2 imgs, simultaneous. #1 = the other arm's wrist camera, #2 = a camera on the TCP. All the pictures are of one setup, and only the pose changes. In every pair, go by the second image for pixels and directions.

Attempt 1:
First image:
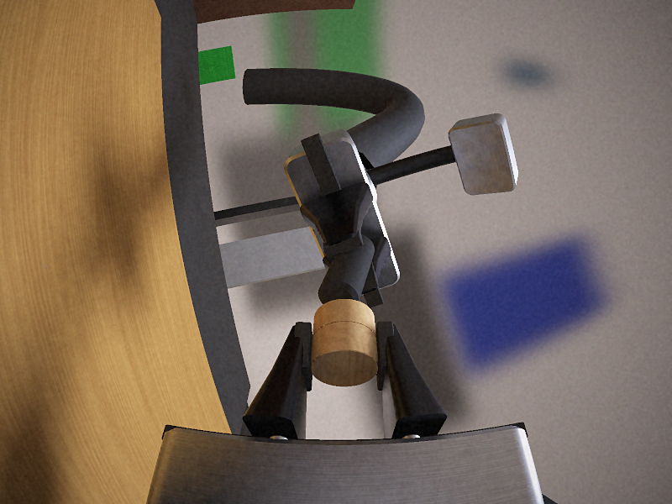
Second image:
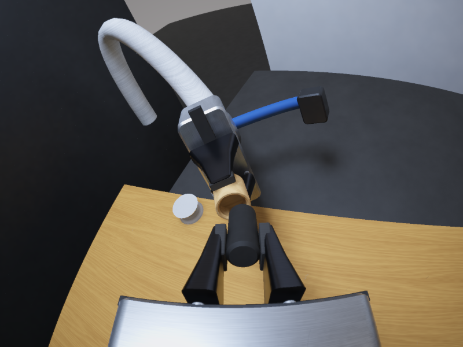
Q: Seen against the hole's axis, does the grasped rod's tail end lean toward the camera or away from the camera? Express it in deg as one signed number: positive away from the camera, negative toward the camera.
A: -13.0

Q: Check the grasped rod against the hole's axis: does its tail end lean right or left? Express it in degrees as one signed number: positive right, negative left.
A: -7.1

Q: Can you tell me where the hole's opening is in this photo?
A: [233, 207]

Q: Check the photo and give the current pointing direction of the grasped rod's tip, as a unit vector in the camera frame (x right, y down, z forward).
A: [0.03, -0.33, 0.94]

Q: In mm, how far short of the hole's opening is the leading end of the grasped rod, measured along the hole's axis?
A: 7.0 mm

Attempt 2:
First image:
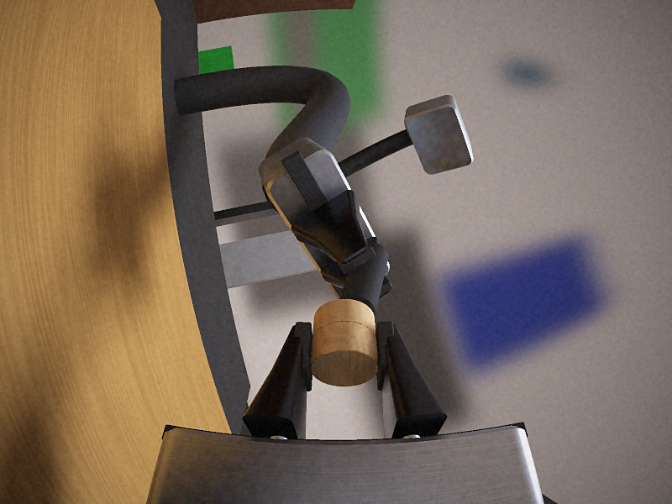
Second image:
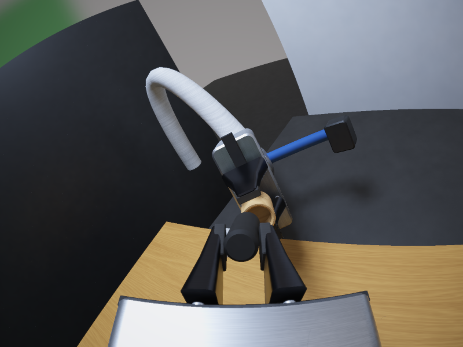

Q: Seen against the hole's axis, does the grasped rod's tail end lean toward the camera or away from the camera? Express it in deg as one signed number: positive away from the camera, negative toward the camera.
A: -13.8

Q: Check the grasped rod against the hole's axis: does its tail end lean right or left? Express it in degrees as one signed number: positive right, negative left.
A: -3.7

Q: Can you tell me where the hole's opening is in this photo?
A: [258, 219]

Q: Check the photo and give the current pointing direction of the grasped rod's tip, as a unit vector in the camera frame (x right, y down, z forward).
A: [0.14, -0.05, 0.99]

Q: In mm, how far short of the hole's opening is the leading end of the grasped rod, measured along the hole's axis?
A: 9.7 mm

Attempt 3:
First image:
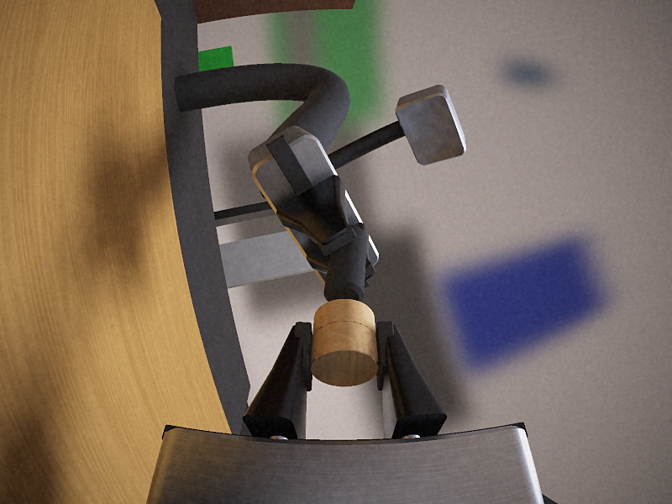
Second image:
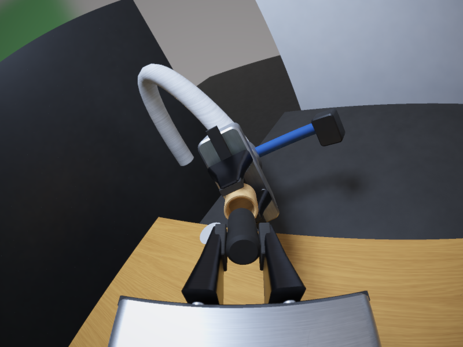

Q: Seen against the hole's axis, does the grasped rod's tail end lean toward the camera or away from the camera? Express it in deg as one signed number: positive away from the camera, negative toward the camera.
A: -6.6

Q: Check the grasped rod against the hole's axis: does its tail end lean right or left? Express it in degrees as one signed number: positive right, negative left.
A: 1.2

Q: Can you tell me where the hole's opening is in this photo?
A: [241, 210]

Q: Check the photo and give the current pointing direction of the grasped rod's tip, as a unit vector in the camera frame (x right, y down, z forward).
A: [0.01, -0.18, 0.98]

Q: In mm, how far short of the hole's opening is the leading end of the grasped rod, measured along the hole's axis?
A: 12.2 mm
